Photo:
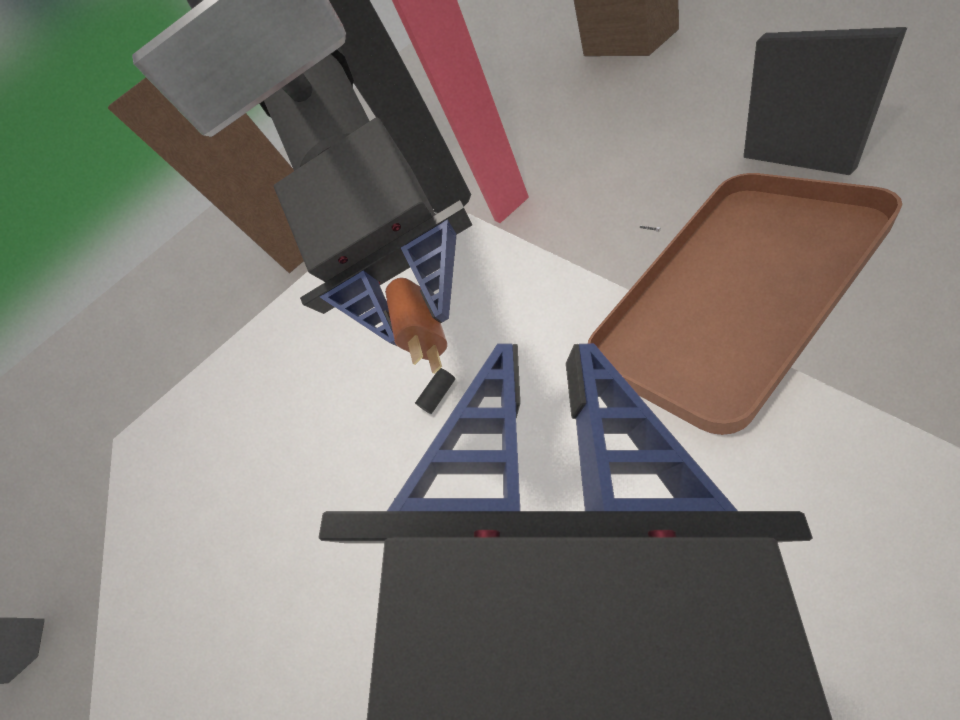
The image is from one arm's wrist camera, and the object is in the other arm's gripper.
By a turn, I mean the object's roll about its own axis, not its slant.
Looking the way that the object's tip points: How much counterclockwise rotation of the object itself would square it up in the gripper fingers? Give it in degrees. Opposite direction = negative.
19
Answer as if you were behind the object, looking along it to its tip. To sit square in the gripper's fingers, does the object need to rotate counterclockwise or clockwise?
Counterclockwise
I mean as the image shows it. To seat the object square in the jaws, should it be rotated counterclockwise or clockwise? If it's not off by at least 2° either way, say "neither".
Clockwise
